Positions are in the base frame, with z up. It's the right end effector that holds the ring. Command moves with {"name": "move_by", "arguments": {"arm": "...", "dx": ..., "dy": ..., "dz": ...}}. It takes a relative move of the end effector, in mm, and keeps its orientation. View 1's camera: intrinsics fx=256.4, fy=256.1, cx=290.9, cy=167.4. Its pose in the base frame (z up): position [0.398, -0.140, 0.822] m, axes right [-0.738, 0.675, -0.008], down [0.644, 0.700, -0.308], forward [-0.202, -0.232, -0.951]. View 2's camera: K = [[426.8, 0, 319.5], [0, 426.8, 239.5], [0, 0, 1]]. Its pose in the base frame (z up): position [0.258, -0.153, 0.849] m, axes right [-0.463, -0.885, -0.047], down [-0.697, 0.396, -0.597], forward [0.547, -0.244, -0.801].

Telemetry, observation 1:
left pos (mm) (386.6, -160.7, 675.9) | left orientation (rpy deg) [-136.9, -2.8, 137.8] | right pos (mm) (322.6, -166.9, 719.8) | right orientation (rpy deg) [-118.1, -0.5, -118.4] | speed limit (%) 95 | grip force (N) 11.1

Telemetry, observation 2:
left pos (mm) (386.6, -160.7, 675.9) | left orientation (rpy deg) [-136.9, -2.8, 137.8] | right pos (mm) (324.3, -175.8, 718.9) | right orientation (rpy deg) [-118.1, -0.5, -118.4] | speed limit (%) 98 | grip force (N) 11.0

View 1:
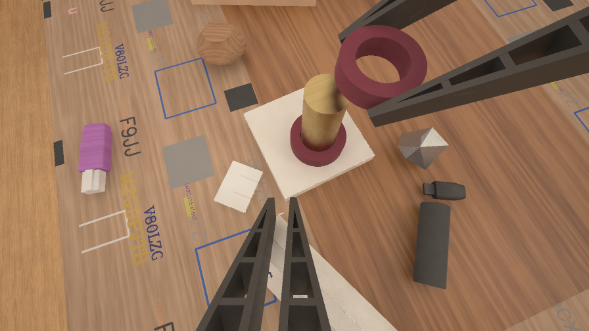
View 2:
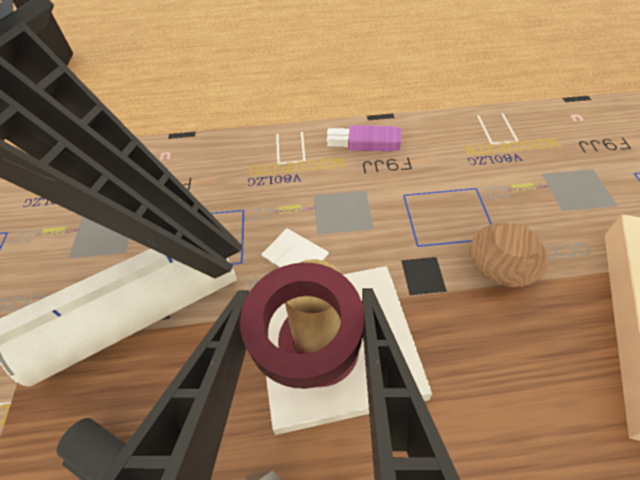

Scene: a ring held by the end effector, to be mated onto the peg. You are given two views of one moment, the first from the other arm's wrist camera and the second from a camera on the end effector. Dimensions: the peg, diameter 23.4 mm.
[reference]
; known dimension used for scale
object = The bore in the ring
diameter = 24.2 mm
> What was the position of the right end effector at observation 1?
(322.6, -166.9, 719.8)
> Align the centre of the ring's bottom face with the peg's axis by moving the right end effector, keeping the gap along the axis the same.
{"name": "move_by", "arguments": {"arm": "right", "dx": 18.3, "dy": -11.6, "dz": 0.0}}
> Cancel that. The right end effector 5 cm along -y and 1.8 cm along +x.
{"name": "move_by", "arguments": {"arm": "right", "dx": 18.0, "dy": -50.0, "dz": 0.0}}
